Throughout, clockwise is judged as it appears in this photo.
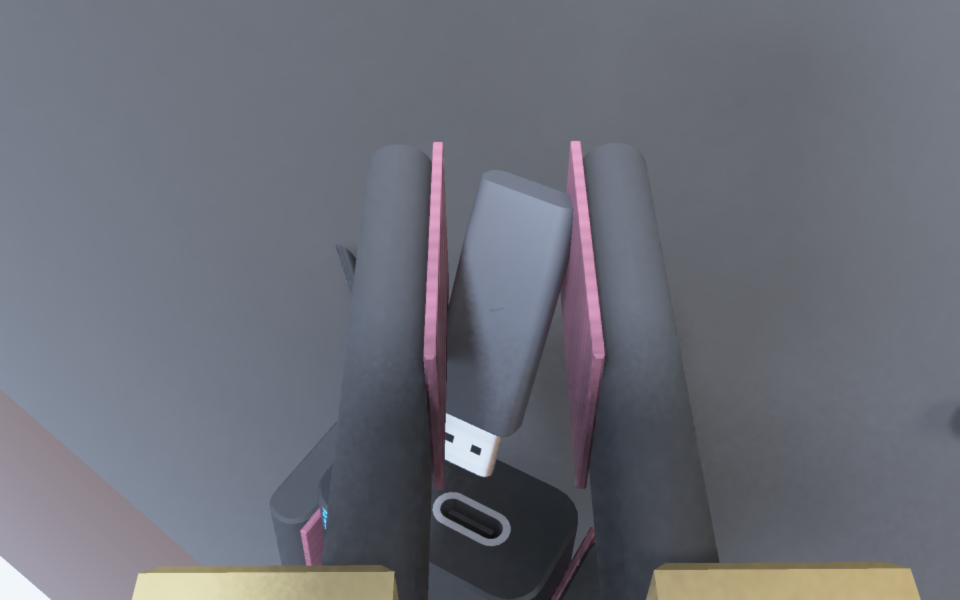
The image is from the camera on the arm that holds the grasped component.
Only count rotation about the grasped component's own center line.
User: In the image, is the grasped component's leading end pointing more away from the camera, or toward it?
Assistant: away
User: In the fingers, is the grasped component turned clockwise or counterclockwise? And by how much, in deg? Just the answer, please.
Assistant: clockwise, 25.2°
